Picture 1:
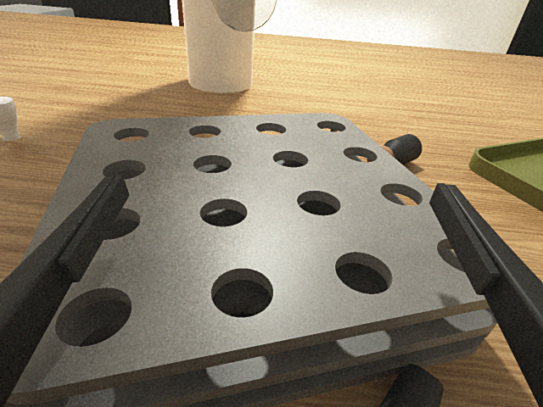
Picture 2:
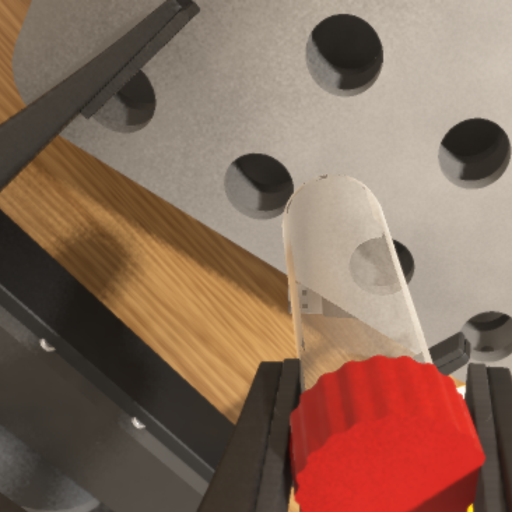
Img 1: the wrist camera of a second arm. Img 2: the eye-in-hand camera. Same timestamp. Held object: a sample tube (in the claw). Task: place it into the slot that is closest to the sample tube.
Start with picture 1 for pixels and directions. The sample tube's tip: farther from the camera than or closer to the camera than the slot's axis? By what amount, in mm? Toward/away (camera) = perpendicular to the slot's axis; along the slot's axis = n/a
closer, 5.0 mm
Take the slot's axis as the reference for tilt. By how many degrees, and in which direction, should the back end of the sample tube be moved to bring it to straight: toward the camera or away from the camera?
6°, toward the camera
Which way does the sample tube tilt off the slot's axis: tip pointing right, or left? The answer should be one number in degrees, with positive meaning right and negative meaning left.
-8
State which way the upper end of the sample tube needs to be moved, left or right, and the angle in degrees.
Left, 8 degrees
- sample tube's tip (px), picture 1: (239, 30)
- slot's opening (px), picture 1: (223, 211)
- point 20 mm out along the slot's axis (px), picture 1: (222, 168)
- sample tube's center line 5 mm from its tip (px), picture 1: (242, 10)
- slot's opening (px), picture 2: (344, 56)
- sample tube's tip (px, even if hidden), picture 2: (328, 204)
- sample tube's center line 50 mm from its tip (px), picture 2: (365, 370)
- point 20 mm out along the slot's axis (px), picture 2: (339, 82)
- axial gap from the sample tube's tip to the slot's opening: 66.7 mm
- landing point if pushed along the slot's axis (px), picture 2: (347, 88)
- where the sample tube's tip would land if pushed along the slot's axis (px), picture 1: (238, 219)
